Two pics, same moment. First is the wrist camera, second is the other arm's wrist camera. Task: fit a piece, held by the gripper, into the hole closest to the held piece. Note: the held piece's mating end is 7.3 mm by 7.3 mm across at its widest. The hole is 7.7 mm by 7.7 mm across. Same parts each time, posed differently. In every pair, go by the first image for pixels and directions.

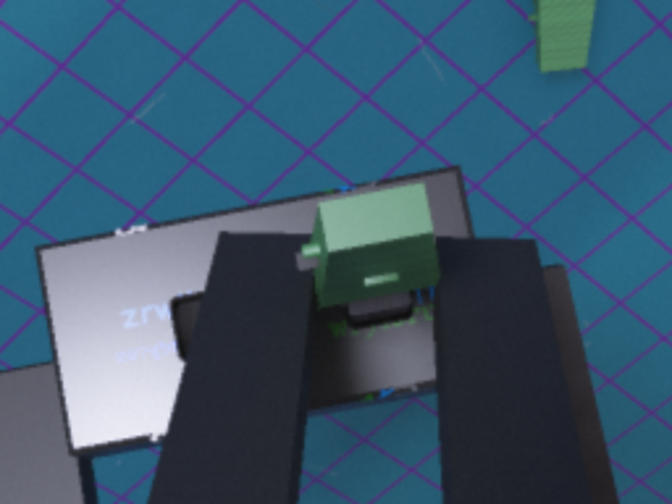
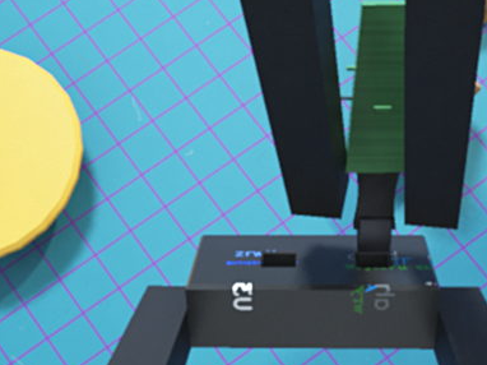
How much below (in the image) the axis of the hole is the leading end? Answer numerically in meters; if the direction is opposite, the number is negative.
0.0000
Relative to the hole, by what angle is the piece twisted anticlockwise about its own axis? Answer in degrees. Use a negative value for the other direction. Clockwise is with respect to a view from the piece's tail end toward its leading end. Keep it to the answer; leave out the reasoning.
0
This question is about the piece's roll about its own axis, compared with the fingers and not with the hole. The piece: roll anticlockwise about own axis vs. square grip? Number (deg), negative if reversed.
12
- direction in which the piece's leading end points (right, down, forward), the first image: [0.03, 0.11, 0.99]

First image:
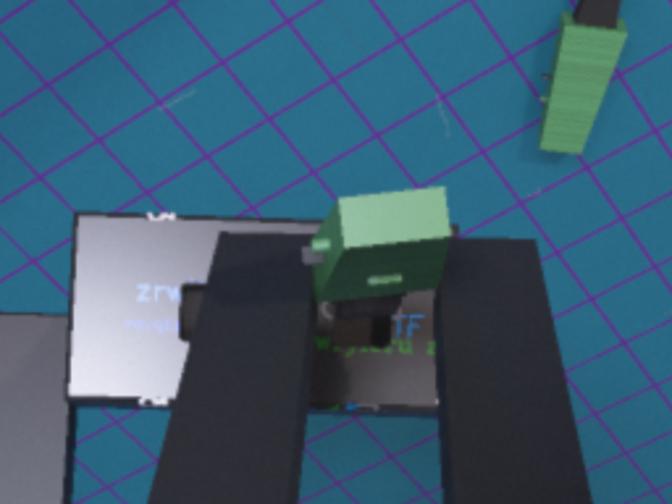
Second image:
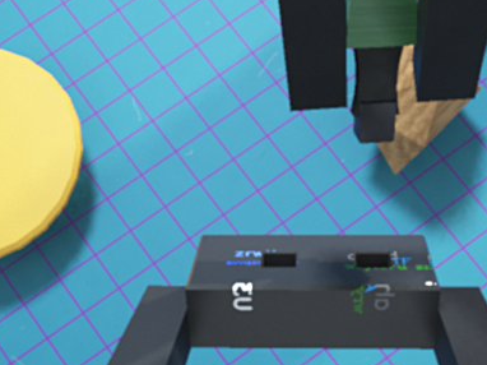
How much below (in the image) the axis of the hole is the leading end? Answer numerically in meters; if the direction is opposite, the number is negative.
-0.0003
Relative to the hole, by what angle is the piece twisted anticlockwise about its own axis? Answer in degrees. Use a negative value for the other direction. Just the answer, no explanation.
8
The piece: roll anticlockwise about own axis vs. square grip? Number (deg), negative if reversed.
8
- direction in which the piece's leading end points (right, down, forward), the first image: [-0.03, 0.11, 0.99]

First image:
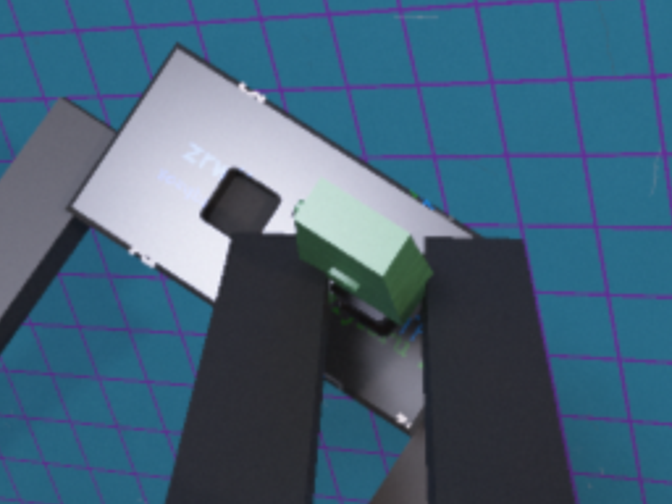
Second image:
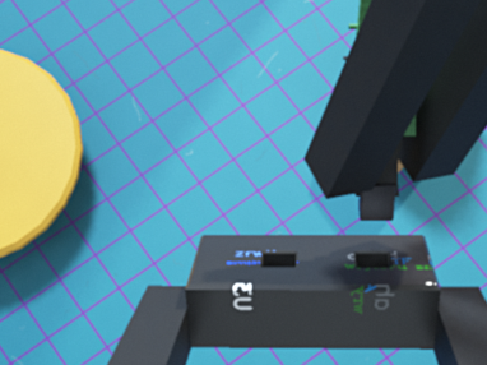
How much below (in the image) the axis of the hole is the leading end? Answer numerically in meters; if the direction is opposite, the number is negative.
0.0000
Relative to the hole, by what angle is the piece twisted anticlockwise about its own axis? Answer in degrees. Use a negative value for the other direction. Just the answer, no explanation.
0
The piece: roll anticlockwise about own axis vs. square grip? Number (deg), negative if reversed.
-32
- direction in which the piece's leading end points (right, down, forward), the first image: [0.07, 0.09, 0.99]

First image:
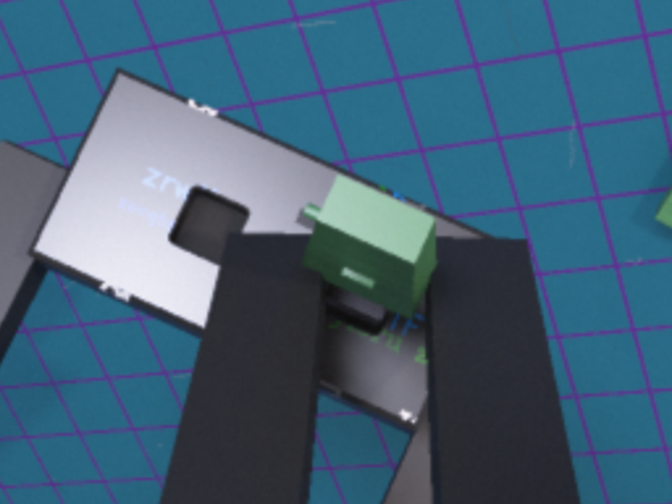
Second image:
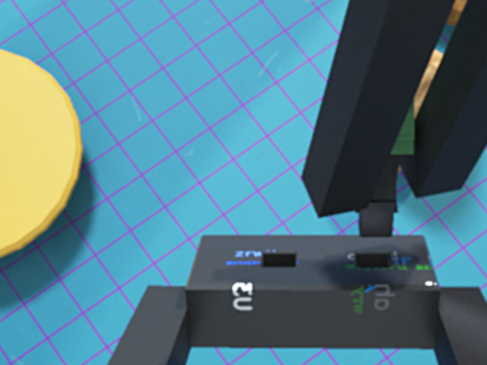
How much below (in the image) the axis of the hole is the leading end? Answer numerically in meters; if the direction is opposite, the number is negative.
0.0000
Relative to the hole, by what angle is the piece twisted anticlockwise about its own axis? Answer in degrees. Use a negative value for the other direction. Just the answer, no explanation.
0
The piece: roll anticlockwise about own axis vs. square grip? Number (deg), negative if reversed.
-23
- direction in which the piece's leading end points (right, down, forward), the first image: [0.00, 0.11, 0.99]

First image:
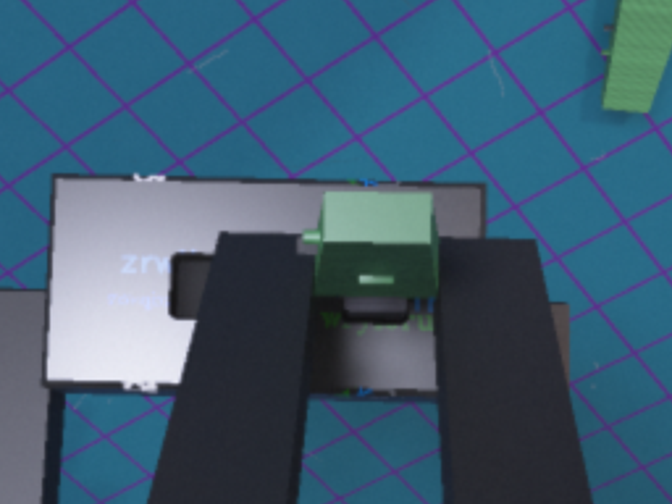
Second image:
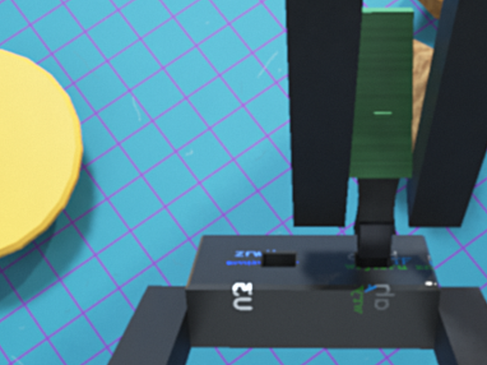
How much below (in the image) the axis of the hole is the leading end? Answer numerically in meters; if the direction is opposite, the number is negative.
0.0000
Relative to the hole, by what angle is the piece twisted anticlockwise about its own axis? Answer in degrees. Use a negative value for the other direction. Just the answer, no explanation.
0
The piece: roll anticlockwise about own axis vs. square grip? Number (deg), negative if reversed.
0
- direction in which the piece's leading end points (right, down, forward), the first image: [0.03, 0.11, 0.99]
